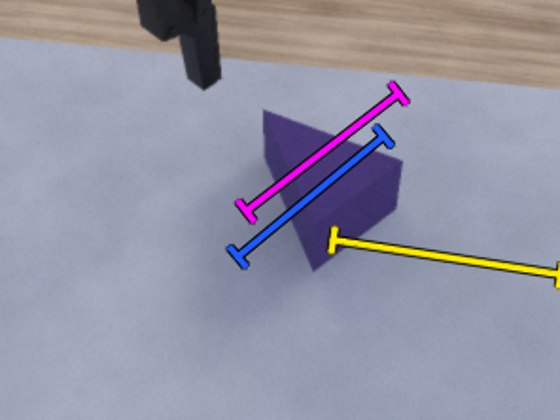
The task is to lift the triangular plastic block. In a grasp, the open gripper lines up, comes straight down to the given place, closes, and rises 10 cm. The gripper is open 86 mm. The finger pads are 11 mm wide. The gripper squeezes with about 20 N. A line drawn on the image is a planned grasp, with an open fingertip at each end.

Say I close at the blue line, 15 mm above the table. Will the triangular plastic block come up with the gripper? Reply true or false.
true
